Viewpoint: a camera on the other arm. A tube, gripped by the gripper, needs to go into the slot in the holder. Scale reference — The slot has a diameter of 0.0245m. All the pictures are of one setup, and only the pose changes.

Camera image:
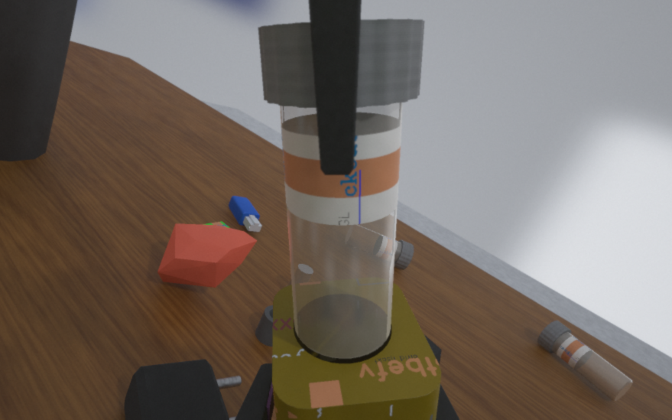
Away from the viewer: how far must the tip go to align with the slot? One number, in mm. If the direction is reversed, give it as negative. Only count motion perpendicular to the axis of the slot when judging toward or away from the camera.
0.0
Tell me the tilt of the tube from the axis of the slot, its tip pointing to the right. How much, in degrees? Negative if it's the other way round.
0
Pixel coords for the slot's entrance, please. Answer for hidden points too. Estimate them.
x=342, y=324

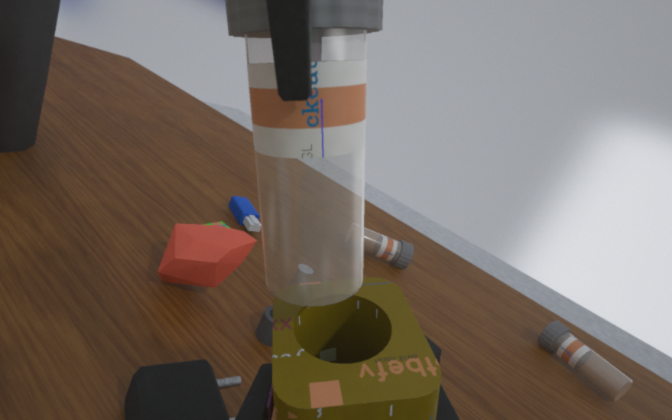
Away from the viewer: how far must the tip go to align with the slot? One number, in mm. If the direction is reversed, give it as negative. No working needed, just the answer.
-2.7
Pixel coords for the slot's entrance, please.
x=342, y=324

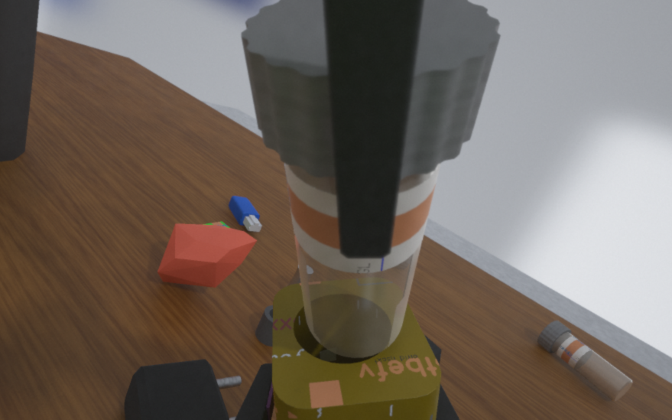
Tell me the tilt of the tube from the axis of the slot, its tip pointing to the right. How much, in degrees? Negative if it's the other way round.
-1
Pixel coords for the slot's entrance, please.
x=342, y=324

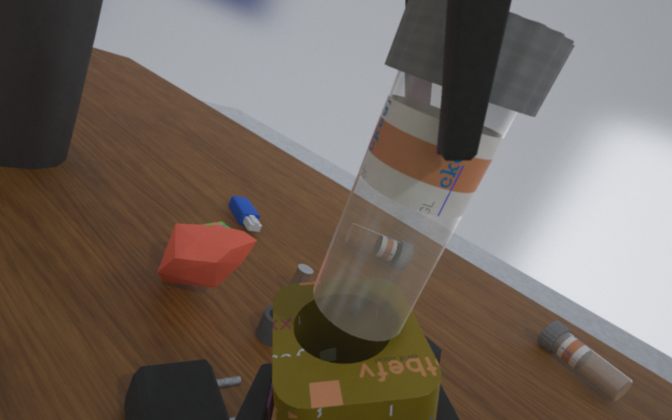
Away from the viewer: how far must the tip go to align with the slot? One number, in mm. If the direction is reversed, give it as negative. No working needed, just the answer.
-2.5
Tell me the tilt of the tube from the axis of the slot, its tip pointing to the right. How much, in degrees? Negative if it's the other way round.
-20
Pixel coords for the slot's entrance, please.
x=342, y=324

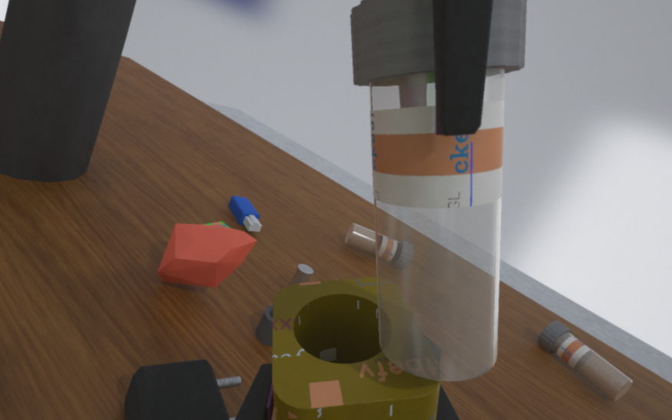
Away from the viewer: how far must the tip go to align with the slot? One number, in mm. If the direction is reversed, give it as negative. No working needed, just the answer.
7.9
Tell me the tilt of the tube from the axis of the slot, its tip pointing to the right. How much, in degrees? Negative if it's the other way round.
4
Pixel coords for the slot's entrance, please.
x=342, y=324

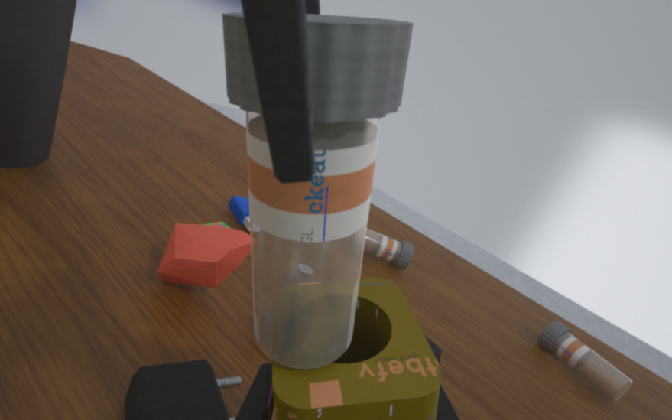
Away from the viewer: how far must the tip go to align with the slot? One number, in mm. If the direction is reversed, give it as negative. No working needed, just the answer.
2.7
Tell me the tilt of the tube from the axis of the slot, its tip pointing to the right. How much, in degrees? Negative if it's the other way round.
-5
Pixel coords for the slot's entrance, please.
x=342, y=324
